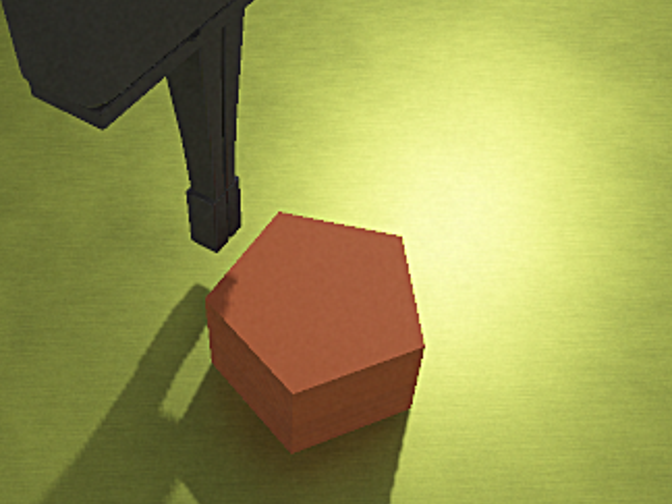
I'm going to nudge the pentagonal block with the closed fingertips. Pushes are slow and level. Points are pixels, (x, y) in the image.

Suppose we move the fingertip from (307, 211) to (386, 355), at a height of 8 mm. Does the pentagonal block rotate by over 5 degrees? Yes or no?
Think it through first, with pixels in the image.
In the image, it goes mostly down.
The center of mass is at (318, 326). Projected to the push's height, it's at (317, 344).
The push's line passes right of the center of mass.
Pushing down, right of the center of mass, turns it clockwise.
Answer: Yes
